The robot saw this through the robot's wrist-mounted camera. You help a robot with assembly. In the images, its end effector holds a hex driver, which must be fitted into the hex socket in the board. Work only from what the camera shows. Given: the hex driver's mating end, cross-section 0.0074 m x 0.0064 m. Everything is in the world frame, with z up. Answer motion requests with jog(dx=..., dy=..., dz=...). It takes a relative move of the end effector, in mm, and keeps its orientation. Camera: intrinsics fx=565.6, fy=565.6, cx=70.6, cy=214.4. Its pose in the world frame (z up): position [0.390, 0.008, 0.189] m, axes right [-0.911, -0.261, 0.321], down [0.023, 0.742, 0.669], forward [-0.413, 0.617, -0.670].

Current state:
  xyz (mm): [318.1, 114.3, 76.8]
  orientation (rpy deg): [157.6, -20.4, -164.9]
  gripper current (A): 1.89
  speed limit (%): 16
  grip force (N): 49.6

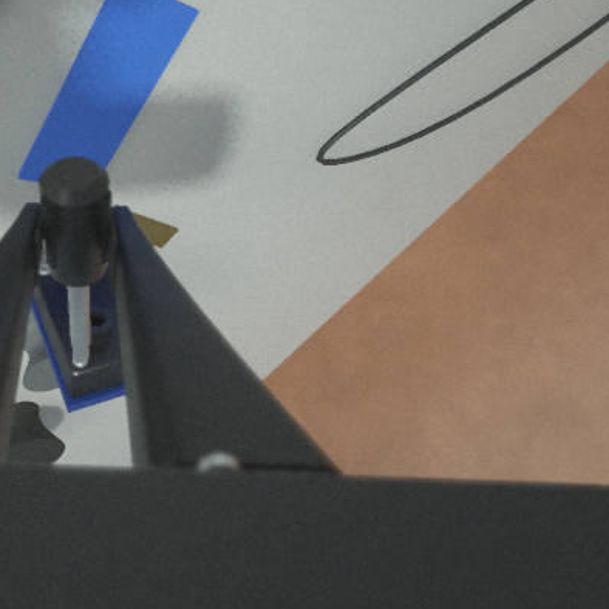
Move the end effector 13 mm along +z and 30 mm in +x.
jog(dx=30.0, dy=0.0, dz=13.0)
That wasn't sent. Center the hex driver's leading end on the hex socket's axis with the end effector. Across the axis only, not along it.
jog(dx=-11.8, dy=-3.2, dz=-14.9)
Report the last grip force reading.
49.6 N
